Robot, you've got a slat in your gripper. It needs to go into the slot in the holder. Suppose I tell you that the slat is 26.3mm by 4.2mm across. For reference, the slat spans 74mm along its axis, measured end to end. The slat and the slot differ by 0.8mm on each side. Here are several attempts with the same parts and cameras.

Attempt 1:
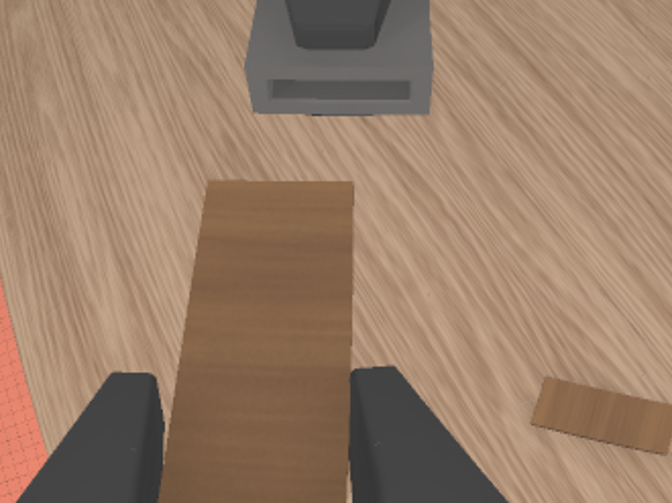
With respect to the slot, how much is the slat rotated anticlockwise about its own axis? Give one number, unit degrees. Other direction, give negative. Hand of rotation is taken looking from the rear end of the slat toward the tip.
0

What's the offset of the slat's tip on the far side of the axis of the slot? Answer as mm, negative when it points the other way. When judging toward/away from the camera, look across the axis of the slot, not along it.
3.4

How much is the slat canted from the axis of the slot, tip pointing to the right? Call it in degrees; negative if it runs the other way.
-2

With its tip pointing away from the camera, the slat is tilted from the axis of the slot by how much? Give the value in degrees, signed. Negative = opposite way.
0

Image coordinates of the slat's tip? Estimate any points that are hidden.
(280, 186)

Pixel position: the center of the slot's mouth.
(339, 91)

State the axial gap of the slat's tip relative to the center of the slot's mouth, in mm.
21.3

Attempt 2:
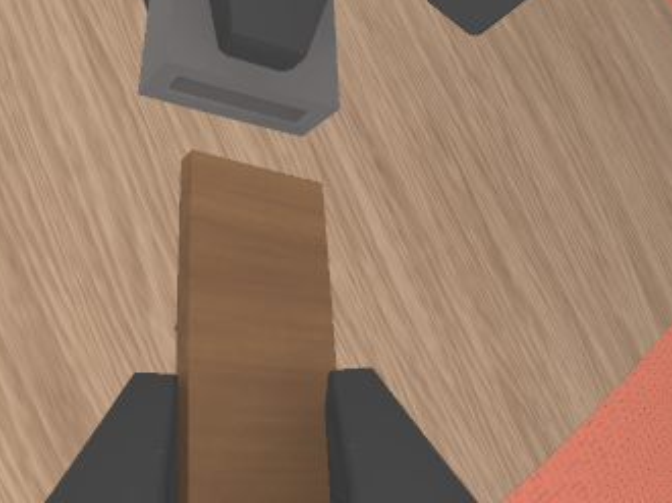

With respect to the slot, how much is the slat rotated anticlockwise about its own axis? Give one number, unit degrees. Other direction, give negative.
-3

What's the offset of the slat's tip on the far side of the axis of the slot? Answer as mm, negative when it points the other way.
-3.6

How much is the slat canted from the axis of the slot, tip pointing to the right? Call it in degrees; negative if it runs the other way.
-2

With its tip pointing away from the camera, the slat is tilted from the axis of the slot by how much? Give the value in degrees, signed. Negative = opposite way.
5

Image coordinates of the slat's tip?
(254, 171)

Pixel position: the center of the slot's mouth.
(239, 102)

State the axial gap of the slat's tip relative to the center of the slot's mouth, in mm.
15.7

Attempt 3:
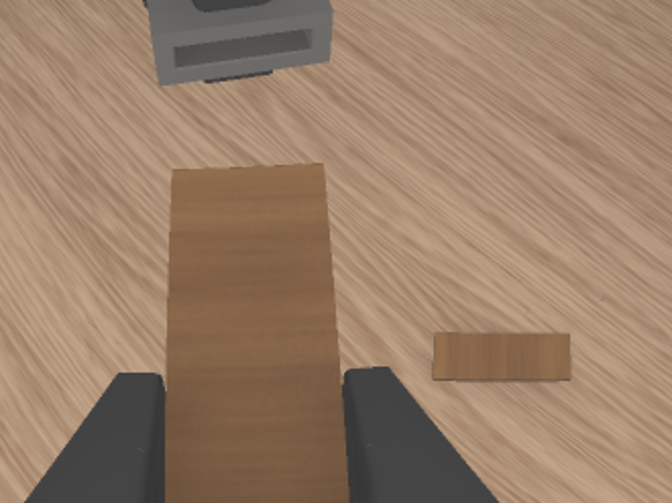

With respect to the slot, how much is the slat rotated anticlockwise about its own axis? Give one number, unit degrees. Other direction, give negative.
3

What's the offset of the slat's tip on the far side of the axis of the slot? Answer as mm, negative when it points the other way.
1.7

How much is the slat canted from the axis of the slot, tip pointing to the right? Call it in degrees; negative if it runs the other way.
11

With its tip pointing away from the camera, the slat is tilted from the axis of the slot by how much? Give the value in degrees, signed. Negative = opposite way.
-8

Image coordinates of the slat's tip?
(248, 171)

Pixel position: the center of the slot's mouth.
(244, 49)

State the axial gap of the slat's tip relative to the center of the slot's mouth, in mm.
28.4

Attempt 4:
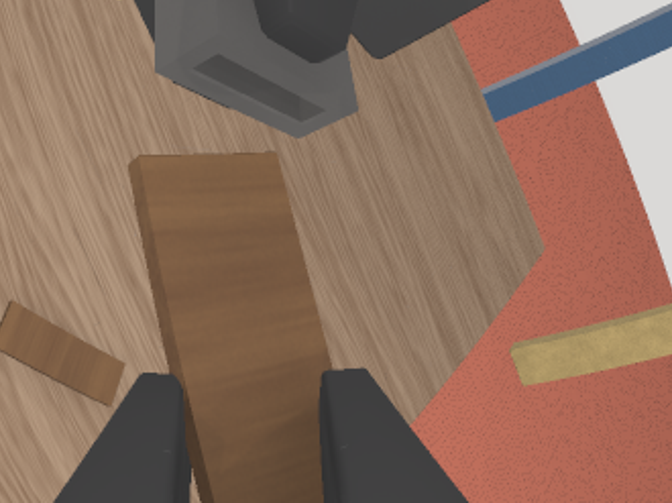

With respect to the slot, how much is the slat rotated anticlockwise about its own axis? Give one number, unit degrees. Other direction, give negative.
16

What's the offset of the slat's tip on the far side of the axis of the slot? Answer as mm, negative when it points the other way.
2.4

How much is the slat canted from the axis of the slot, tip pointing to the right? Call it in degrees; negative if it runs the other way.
-8

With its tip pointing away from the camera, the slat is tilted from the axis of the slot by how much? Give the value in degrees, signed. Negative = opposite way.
-9

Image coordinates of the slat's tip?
(205, 157)

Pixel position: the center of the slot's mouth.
(263, 93)

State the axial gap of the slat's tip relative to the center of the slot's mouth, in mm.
10.0

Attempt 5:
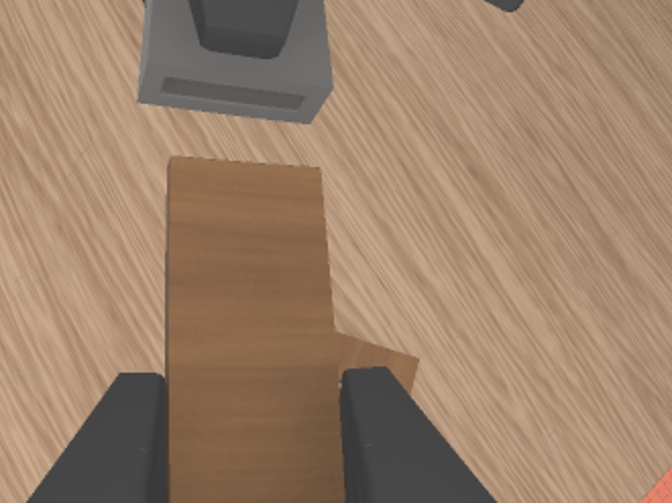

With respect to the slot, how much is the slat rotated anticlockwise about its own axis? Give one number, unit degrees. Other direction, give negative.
1

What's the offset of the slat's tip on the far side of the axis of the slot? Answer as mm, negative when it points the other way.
-6.5

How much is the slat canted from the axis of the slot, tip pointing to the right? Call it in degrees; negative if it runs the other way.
-1

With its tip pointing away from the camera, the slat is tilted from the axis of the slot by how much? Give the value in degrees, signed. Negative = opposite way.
-2

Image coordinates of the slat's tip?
(244, 166)

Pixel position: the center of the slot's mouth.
(233, 96)

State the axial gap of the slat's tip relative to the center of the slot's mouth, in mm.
18.9

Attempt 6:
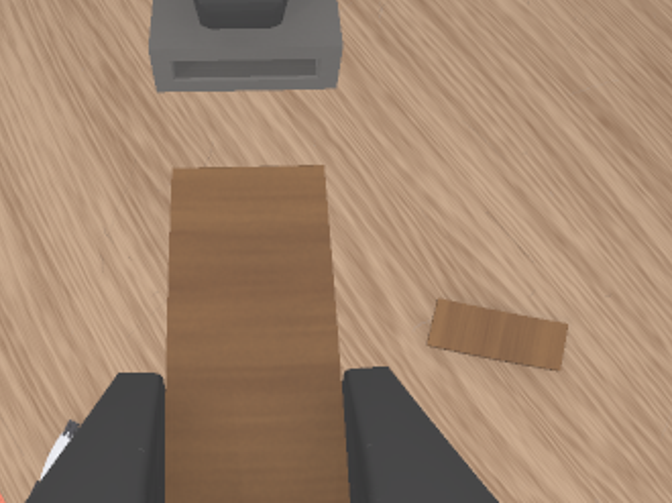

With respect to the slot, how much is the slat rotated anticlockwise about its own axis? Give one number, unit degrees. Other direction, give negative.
0

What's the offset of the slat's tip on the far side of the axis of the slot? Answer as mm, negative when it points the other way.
0.0

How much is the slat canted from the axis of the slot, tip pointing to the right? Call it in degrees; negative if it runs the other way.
0

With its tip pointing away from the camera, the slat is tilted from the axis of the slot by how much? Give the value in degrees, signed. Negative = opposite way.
0

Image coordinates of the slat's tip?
(248, 171)

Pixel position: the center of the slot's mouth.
(246, 70)

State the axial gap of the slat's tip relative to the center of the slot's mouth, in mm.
22.0

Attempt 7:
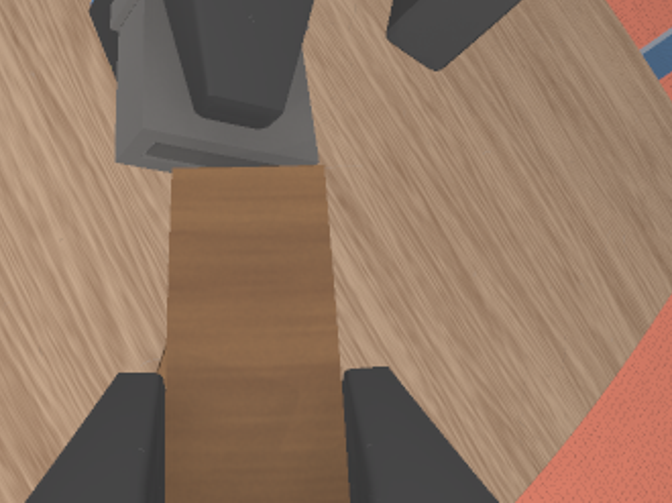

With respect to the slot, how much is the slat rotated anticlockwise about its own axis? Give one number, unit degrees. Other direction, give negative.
30

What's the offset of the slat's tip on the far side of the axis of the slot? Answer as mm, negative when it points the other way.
-7.1

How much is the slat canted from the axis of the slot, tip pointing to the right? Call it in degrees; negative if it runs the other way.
3

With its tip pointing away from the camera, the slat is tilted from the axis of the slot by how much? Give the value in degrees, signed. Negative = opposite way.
2

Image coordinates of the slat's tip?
(248, 171)

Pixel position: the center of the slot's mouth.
(218, 163)

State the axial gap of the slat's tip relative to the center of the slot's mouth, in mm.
5.7

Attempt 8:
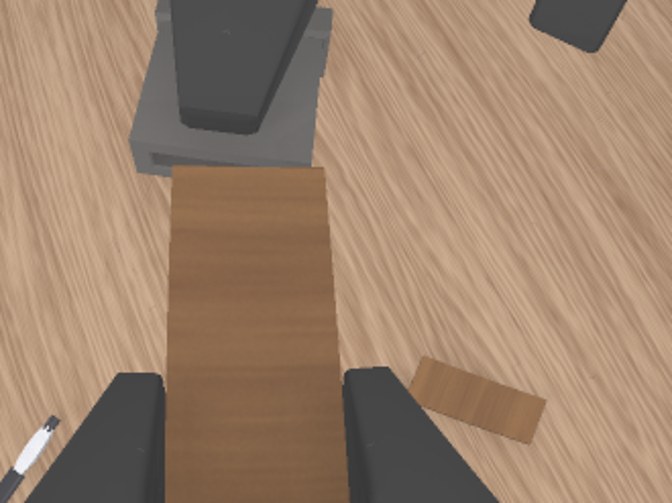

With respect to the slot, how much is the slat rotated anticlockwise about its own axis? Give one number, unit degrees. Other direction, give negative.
-3

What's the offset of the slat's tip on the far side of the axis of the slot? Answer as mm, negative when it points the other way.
-17.8

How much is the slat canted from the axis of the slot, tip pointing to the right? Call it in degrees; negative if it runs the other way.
-9

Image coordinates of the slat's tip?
(248, 171)

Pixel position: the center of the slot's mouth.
(219, 169)

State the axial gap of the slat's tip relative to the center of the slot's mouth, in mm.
8.7
